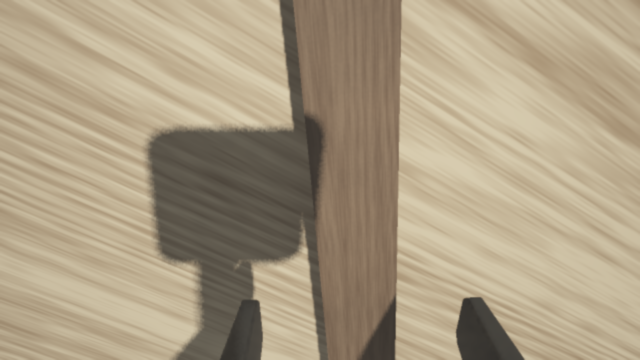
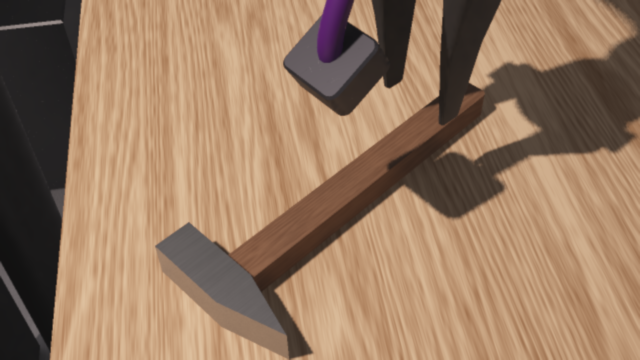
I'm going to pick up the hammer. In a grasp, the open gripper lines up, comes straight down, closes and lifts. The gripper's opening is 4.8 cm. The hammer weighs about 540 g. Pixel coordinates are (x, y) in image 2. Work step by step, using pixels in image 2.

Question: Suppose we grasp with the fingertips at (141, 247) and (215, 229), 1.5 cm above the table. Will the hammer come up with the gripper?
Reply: Way in: clear.
The fingers overlap it by 1.2 cm from their tips.
They meet a corner or a slope.
That's too steep for friction to hold.
Answer: No.
